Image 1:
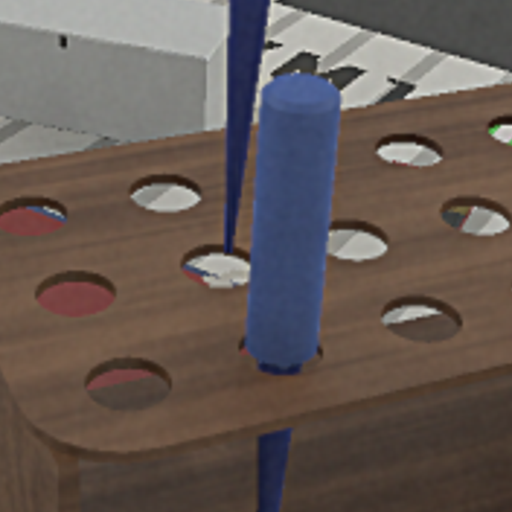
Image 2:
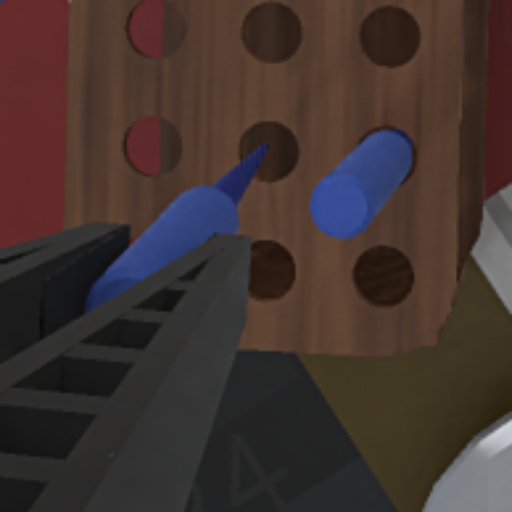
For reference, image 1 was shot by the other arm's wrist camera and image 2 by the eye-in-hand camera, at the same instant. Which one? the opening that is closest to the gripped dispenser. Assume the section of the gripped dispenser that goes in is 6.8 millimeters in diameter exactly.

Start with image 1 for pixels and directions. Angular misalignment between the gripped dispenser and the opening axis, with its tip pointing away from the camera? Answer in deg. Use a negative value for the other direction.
6
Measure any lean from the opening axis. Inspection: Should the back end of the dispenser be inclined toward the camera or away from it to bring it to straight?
The back end should be inclined 6° away from the camera.
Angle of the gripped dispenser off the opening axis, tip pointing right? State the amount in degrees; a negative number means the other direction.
-1
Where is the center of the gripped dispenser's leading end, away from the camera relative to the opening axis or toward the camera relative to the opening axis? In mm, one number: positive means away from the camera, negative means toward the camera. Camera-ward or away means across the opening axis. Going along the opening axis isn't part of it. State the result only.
1
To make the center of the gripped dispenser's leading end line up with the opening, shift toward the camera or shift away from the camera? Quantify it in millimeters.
toward, 1 mm
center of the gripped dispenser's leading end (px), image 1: [228, 250]
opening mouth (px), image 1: [219, 265]
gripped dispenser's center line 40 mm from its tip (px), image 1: [247, 29]
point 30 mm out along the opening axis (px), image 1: [227, 95]
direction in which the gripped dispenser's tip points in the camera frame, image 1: [-0.08, 0.77, 0.63]
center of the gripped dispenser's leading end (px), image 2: [265, 146]
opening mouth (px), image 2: [268, 151]
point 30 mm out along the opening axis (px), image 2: [222, 184]
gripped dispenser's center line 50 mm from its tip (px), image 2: [210, 212]
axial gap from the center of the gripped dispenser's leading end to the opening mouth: 2 mm
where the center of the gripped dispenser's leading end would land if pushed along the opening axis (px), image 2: [268, 144]
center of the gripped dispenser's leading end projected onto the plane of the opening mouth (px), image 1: [227, 263]
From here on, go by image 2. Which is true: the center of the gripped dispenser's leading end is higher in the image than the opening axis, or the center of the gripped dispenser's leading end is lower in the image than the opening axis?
higher
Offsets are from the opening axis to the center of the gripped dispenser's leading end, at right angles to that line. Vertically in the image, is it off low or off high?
High
